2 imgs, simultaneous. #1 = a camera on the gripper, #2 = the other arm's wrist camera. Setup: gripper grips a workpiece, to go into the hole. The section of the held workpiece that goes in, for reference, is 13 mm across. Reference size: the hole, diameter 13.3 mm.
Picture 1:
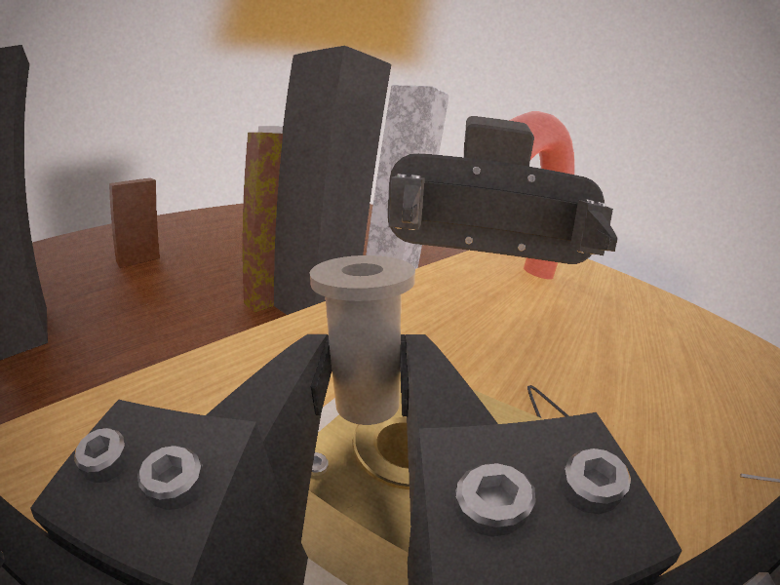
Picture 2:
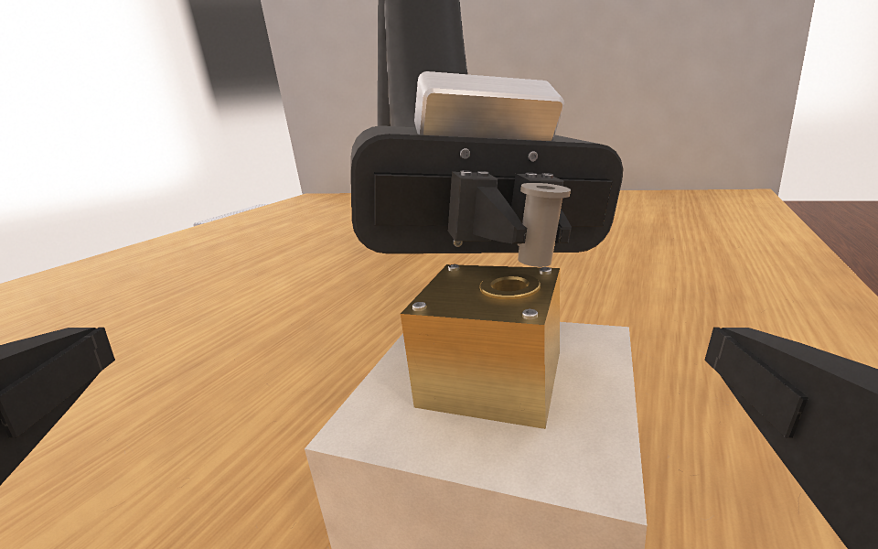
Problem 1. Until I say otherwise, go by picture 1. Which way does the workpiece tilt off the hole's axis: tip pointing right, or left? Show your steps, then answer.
Tip at (367, 403)
20 mm back along its center line: (363, 315)
If it were straight, that would be at (380, 319)
The difference has a component of 17.8 px left
At about 5.69 px/mm, that's 17.8 / 5.69 = 3.1 mm
Its upper end leans asin(3.1 / 20) = 9° that way, so its tip points right
Answer: right

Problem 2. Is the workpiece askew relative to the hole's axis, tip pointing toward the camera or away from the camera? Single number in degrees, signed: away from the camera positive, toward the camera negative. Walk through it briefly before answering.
Tip at (367, 403)
20 mm back along its center line: (363, 315)
If it were straight, that would be at (380, 319)
The difference has a component of 1.6 px away from the camera
At about 2.84 px/mm, that's 1.6 / 2.84 = 0.6 mm
Its upper end leans asin(0.6 / 20) = 2° that way, so its tip points toward the camera
Answer: -2

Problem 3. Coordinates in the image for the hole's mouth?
(407, 441)

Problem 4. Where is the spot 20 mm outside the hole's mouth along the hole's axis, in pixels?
(427, 371)

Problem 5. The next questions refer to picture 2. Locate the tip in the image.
(534, 260)

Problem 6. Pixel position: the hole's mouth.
(509, 283)

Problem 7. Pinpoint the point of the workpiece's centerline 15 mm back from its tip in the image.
(540, 223)

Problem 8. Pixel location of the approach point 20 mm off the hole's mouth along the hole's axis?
(507, 235)

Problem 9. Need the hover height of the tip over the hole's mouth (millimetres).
8.6 mm

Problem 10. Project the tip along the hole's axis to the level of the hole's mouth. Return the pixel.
(534, 281)

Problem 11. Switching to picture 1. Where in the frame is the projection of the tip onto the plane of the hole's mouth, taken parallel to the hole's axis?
(363, 430)
